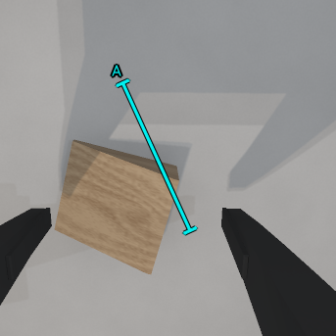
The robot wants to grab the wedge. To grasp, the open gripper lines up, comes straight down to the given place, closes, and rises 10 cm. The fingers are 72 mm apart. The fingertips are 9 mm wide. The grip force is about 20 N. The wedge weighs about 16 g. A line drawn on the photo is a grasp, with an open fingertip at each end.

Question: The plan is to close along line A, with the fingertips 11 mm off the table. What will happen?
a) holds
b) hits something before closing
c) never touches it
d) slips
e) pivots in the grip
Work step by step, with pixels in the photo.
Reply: Open fingertips: (122, 83) and (190, 230)
Way in: clear.
The fingers overlap it by 9 mm from their tips.
They meet a corner or a slope.
That's too steep for friction to hold.
Answer: d
